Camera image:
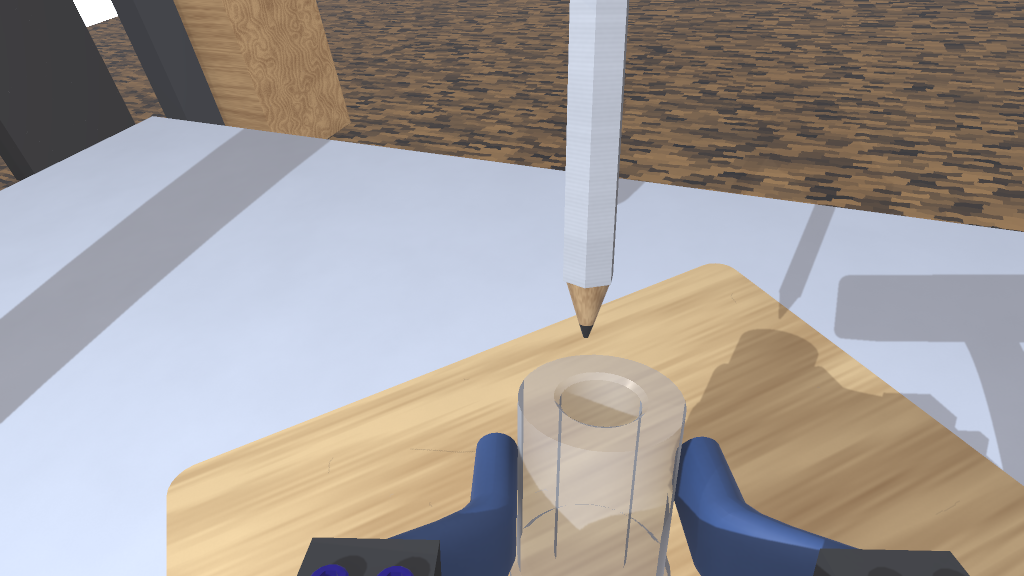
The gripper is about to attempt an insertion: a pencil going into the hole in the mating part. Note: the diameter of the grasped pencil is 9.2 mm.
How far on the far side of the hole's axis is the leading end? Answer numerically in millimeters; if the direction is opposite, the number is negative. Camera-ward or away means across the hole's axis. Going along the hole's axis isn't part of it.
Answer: 2
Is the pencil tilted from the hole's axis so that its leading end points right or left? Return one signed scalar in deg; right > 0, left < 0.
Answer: 1
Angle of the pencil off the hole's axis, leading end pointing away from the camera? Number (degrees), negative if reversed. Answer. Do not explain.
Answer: -1
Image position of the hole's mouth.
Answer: x=600, y=397
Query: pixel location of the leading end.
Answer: x=585, y=336
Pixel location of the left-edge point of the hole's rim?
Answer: x=559, y=394
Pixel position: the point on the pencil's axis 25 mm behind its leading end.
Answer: x=591, y=198
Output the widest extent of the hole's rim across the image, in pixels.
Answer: 83
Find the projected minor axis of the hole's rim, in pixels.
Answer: 47
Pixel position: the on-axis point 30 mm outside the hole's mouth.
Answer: x=611, y=241
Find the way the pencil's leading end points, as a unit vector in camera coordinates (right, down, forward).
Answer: [0.01, 0.91, 0.40]
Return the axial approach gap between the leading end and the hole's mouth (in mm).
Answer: 11
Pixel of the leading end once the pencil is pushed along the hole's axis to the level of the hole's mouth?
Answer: x=582, y=390
